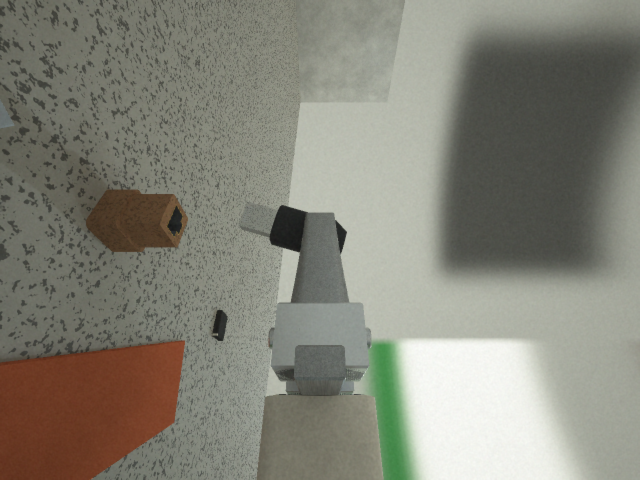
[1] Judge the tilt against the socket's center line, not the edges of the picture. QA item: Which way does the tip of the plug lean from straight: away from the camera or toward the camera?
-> The tip leans 2° away from the camera.
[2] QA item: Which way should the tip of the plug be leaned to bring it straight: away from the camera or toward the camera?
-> The tip should be leaned 2° toward the camera.
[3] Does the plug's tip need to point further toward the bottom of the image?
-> Yes
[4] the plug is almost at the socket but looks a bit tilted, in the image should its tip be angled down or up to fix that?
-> its tip should be angled down.
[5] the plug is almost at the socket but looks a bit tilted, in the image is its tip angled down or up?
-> its tip is angled up.
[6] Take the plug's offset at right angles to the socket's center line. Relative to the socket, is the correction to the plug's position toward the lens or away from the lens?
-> Toward the lens
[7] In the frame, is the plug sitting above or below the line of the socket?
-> Above
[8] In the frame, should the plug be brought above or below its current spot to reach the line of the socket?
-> Below
